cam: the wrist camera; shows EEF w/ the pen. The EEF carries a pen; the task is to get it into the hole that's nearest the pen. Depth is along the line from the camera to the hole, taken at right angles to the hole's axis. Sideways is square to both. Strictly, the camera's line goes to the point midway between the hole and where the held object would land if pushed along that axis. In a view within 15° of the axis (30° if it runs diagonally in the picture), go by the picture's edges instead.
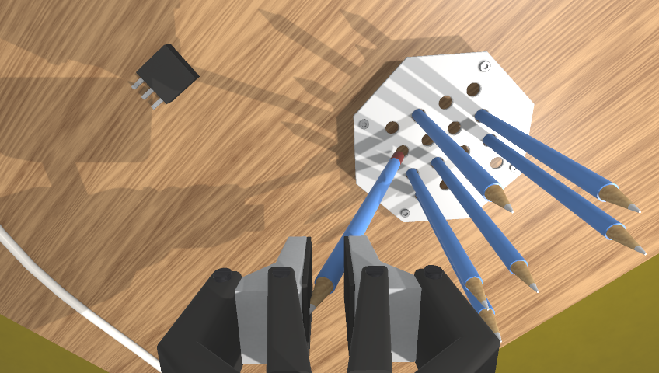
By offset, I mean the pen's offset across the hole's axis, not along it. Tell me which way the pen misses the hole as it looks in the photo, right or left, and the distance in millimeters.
Left, 3.4 millimeters

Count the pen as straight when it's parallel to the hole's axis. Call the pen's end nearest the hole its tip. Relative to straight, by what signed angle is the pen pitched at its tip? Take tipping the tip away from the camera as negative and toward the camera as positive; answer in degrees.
-12°

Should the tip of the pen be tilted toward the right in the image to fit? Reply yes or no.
no
